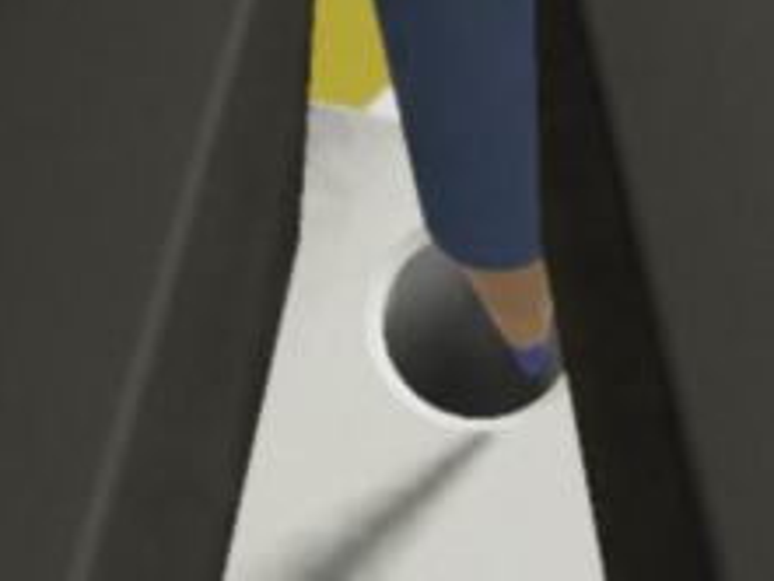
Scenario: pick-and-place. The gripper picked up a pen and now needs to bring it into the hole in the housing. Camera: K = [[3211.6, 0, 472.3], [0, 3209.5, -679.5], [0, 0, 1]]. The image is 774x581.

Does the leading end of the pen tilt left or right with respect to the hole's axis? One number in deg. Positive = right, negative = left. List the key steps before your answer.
Leading end at (533,368)
30 mm back along its center line: (485,118)
If it were straight, that would be at (571,163)
The difference has a component of 91.4 px left
At about 18.91 px/mm, that's 91.4 / 18.91 = 4.8 mm
Its back end leans asin(4.8 / 30) = 9° that way, so its leading end points right
Answer: 9
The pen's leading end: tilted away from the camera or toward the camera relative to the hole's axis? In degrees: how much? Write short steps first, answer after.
Leading end at (533,368)
30 mm back along its center line: (485,118)
If it were straight, that would be at (571,163)
The difference has a component of 33.1 px away from the camera
At about 17.74 px/mm, that's 33.1 / 17.74 = 1.9 mm
Its back end leans asin(1.9 / 30) = 4° that way, so its leading end points toward the camera
Answer: toward, 4°
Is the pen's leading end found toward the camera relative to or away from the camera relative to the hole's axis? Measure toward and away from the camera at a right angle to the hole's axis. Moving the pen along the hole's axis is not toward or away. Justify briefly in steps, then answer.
Leading end at (533,368), hole at (478,318)
Gap along the axis ≈ 2.8 mm
Pushed straight in, it lands at (530,384)
Its miss has a component of 56.2 px toward the camera
Scale that way ≈ 16.05 px/mm
Offset = 56.2 / 16.05 = 3.5 mm
Answer: toward
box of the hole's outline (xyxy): [381, 225, 575, 414]
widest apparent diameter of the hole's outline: 195 px
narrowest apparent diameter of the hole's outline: 188 px
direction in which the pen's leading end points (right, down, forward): [0.10, 0.68, 0.73]
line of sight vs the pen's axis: 25°
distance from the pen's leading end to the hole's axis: 5.1 mm
